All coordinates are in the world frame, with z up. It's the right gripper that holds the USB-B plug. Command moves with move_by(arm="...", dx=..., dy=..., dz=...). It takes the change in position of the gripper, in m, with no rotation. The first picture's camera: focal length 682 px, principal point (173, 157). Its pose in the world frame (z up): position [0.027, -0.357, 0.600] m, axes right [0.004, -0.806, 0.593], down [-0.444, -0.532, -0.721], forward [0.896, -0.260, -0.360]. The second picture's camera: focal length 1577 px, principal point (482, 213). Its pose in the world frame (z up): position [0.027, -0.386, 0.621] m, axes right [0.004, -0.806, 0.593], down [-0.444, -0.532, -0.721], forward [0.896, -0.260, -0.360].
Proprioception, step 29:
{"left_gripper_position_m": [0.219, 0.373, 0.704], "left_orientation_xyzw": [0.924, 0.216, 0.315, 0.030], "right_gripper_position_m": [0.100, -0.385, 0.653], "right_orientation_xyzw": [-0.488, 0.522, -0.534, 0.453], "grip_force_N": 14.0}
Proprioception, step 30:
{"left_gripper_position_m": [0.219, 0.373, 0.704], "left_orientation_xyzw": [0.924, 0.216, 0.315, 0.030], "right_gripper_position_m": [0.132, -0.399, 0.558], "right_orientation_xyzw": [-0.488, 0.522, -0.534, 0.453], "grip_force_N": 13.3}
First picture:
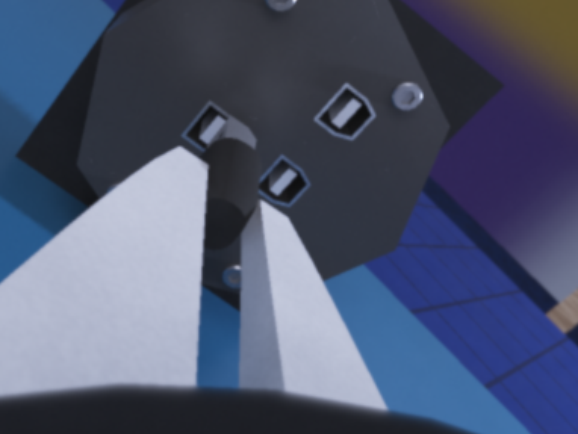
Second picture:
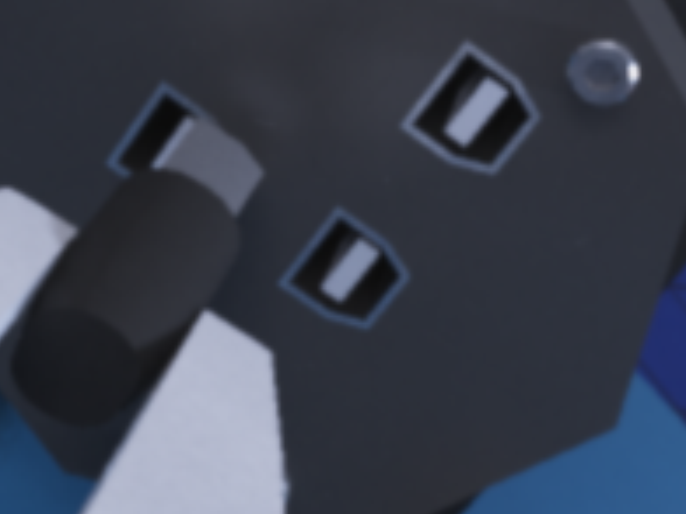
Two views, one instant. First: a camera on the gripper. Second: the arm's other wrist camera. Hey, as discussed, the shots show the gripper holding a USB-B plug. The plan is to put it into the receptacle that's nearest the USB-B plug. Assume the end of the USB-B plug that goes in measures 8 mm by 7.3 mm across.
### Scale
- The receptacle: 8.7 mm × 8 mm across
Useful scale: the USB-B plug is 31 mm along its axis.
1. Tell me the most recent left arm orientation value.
[0.924, 0.216, 0.315, 0.030]
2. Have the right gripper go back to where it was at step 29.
move_by(arm="right", dx=-0.032, dy=0.014, dz=0.095)
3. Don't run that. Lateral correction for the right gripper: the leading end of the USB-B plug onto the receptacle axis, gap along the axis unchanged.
move_by(arm="right", dx=0.000, dy=0.004, dz=-0.003)
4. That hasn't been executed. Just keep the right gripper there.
move_by(arm="right", dx=0.000, dy=0.000, dz=0.000)
